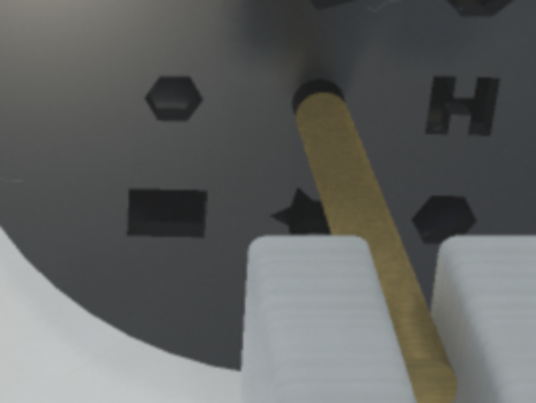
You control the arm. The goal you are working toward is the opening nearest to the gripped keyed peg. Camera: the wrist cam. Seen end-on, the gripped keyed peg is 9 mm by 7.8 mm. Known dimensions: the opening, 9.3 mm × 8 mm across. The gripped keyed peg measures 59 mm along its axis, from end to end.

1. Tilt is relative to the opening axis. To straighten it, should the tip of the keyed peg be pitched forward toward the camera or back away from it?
The tip should be pitched forward toward the camera.

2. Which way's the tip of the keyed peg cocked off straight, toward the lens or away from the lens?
Away

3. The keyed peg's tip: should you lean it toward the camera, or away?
toward
